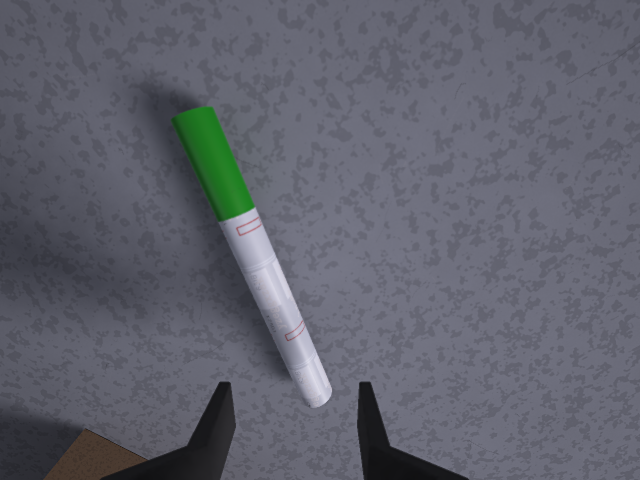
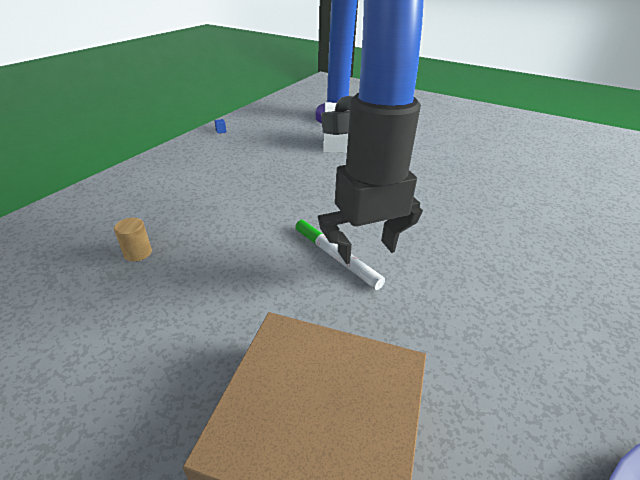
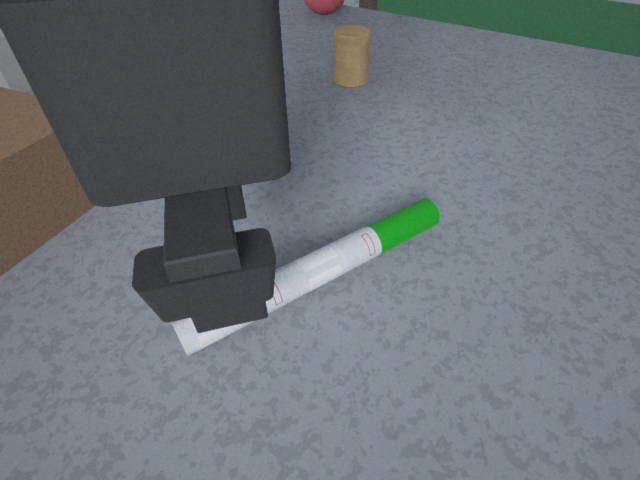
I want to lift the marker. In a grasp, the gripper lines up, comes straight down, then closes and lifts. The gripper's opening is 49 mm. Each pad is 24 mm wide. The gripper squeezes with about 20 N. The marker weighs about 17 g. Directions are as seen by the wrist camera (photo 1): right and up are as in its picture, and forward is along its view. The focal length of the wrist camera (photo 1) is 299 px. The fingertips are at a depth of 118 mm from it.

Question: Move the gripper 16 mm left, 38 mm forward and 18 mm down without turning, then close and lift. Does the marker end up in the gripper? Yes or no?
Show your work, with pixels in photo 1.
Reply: Open fingertips: (224, 400) and (318, 400)
Their height above the table: 7 mm
Way in: a finger hits the marker at (318, 406).
Answer: No
